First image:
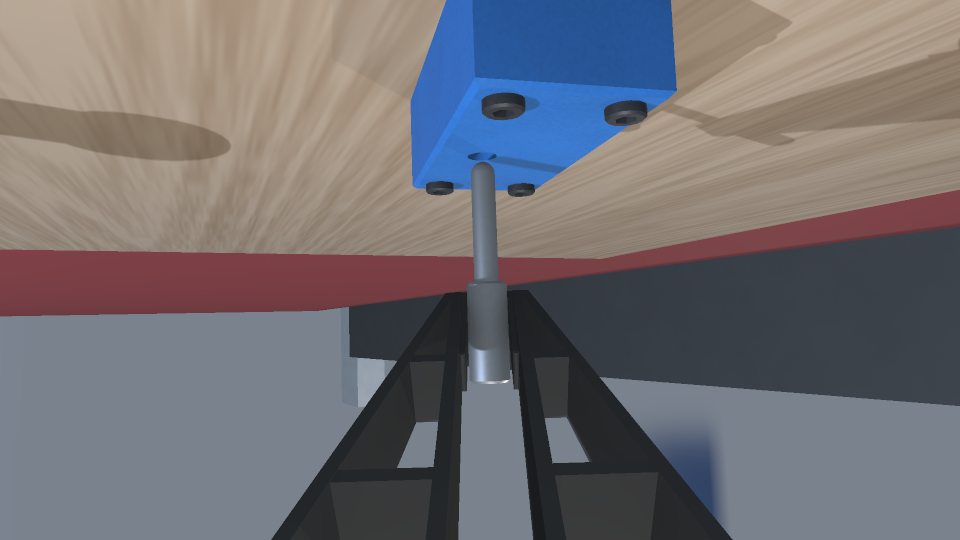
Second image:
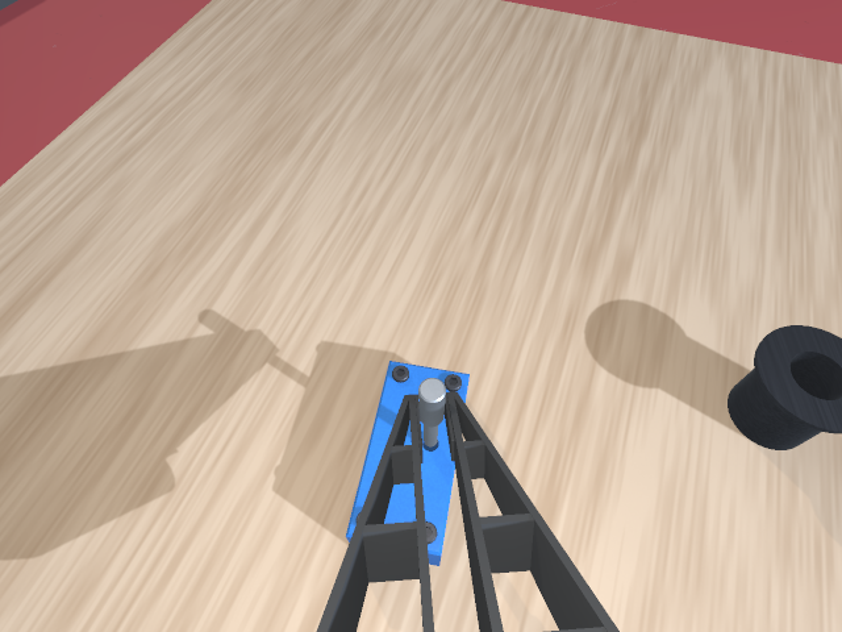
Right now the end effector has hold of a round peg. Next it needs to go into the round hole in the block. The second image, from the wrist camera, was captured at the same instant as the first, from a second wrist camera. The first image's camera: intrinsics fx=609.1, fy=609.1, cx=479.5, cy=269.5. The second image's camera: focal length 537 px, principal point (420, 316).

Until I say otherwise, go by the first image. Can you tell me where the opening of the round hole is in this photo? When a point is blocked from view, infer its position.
(482, 156)
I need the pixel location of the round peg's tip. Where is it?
(482, 162)
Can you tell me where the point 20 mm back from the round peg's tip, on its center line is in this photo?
(485, 265)
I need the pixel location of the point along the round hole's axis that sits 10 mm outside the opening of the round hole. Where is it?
(483, 207)
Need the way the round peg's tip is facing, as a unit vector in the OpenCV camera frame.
[-0.03, -1.00, 0.09]
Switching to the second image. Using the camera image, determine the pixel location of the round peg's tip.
(430, 442)
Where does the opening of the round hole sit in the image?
(430, 443)
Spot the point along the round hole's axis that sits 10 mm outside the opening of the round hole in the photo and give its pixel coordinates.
(430, 432)
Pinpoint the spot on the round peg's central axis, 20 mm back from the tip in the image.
(431, 419)
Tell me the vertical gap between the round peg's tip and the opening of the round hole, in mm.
1 mm
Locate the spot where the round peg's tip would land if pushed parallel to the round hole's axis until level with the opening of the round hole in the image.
(430, 443)
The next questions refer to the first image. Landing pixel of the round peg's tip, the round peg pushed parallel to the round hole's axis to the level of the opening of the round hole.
(482, 156)
